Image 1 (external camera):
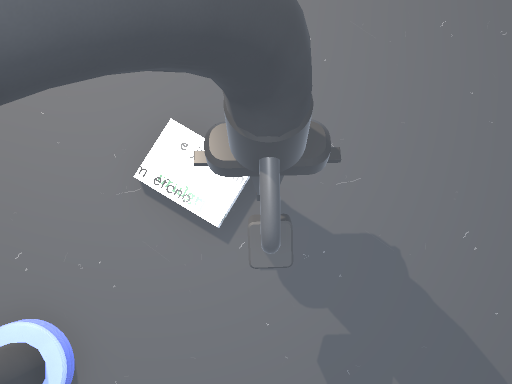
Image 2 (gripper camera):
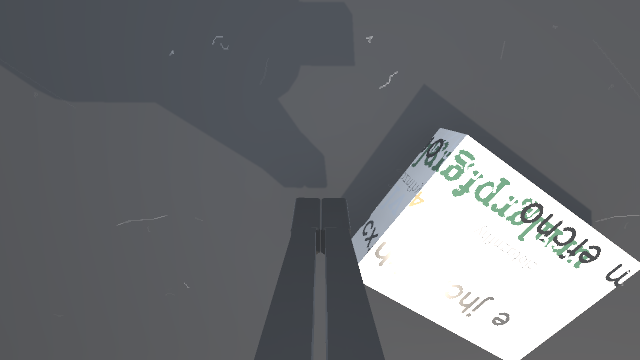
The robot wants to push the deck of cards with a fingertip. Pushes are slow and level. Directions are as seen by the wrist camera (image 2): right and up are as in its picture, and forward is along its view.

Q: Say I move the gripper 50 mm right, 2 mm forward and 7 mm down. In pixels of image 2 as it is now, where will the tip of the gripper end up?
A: [446, 226]

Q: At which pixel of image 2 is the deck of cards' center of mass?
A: [479, 255]

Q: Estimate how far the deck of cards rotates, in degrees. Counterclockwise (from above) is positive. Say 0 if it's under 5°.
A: -8
